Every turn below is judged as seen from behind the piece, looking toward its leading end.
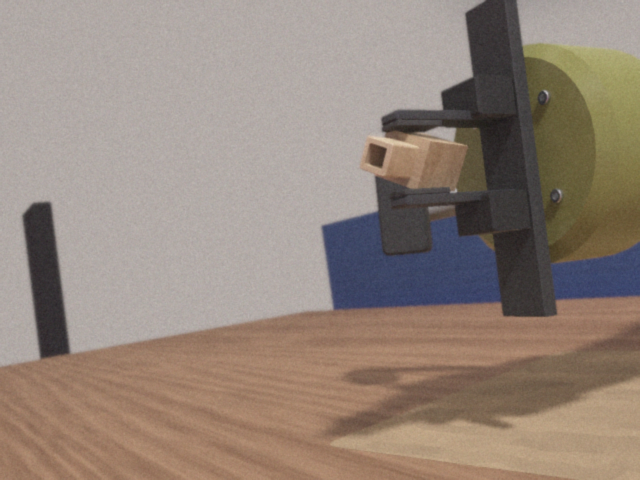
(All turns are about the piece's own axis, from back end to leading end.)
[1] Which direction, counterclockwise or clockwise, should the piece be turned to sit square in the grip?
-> clockwise

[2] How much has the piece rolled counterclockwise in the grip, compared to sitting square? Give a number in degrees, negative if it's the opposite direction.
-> 26
